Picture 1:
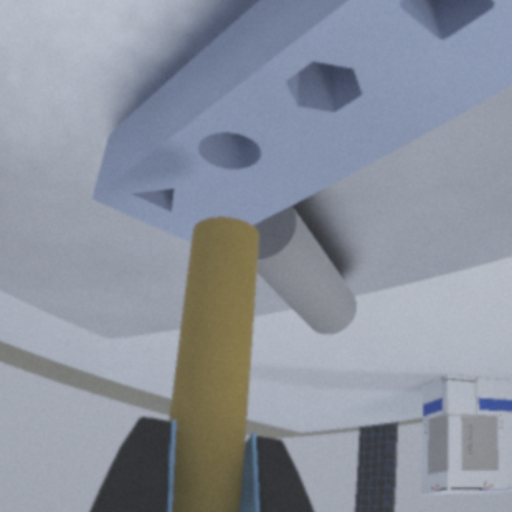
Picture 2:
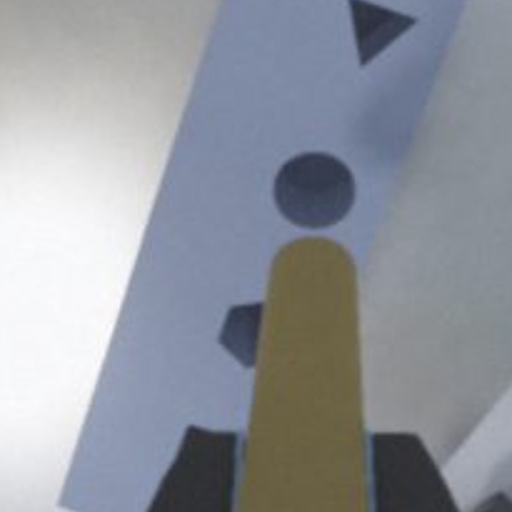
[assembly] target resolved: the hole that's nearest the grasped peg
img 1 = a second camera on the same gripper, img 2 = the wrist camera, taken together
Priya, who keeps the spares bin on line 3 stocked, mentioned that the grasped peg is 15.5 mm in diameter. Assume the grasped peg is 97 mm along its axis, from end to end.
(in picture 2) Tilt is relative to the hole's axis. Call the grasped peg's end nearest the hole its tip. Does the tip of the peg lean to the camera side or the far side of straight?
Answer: It leans to the camera side, by 3°.
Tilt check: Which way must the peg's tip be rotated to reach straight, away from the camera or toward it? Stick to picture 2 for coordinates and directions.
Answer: The tip must be rotated 3° away from the camera.
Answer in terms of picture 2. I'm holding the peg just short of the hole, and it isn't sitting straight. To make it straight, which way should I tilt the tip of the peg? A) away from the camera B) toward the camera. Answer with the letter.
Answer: A
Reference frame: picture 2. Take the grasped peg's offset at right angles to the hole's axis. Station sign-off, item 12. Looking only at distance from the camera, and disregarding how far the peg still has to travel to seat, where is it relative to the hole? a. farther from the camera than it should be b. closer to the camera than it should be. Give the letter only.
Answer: a
